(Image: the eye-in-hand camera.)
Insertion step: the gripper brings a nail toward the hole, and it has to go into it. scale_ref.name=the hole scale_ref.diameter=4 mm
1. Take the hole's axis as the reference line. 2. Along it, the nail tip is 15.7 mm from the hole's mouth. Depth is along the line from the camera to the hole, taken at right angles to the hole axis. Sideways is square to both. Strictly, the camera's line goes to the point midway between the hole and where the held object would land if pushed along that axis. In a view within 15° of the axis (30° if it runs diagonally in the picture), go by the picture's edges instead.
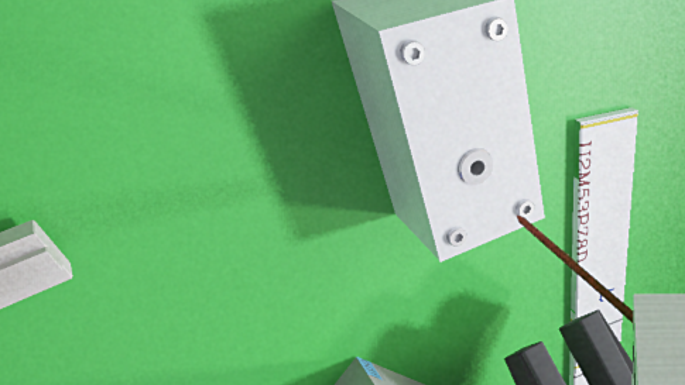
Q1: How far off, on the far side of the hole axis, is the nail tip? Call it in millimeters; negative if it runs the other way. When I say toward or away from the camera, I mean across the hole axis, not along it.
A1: 5.2

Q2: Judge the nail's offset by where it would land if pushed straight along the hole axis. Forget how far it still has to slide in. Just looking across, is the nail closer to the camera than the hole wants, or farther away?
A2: farther away

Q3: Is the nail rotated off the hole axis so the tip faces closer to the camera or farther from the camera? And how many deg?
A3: farther, 5.7°
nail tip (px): (516, 215)
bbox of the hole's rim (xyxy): [470, 160, 485, 175]
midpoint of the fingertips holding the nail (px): (675, 335)
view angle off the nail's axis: 33.8°
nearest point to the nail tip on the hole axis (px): (510, 193)
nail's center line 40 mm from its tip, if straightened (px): (620, 300)
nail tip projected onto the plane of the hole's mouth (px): (484, 189)
